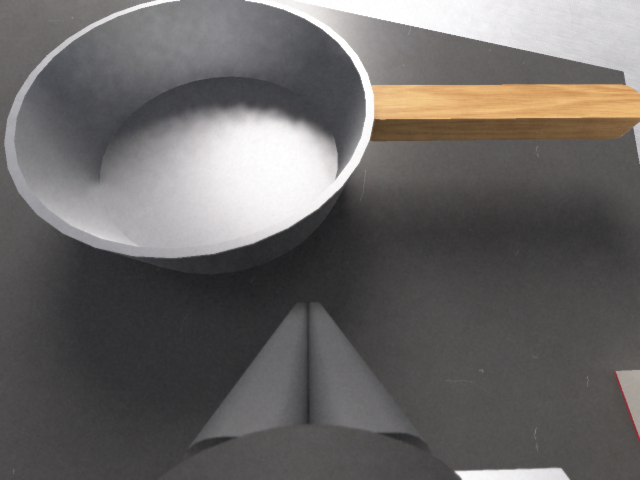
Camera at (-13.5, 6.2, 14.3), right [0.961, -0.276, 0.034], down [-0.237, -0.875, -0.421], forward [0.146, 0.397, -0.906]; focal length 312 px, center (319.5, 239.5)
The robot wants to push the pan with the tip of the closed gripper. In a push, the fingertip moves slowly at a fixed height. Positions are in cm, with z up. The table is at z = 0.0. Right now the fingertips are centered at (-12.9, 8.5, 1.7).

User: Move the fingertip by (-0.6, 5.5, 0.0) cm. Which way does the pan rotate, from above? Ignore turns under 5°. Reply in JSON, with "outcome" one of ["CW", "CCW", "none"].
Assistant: {"outcome": "none"}

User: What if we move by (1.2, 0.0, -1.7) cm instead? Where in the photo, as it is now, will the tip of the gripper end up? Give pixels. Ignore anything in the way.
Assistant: (333, 319)

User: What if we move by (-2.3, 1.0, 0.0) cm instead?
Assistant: (245, 311)
